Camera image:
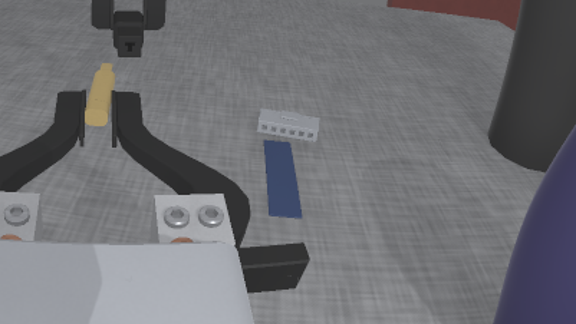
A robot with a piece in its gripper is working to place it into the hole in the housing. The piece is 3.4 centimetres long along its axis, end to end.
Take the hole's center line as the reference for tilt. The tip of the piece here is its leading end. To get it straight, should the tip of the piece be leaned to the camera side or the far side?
Lean it 2.7° to the camera side.
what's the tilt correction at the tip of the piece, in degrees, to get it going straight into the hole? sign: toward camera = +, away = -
+2.7°
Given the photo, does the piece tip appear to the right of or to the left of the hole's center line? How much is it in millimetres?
left, 9 mm
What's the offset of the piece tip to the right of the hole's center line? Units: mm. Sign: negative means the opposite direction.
-9
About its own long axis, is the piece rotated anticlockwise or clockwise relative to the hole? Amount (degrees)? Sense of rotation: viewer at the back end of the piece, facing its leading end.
Hard to tell from this view: somewhere between 16.0 deg clockwise and 22.0 deg anticlockwise. A closer look or another angle would help.
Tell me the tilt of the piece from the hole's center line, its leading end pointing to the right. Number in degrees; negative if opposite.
6.1
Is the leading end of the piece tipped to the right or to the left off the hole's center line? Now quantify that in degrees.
right, 6.1 deg
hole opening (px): (129, 47)
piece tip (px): (107, 67)
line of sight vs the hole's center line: 26.8 deg
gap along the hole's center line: 16 mm
